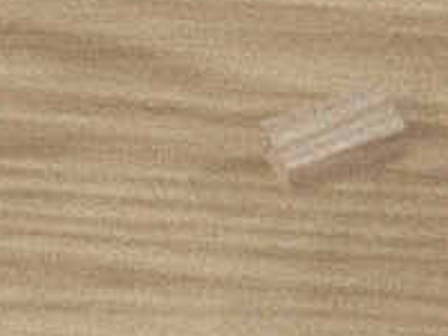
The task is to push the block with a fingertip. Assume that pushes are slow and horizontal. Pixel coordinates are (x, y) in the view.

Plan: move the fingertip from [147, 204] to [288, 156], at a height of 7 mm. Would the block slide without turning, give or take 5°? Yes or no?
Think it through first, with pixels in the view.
In the view, it goes mostly right.
The center of mass is at [334, 140].
The push's line passes through the center of mass.
Pushing right, through the center of mass, slides it with almost no turn.
Answer: Yes
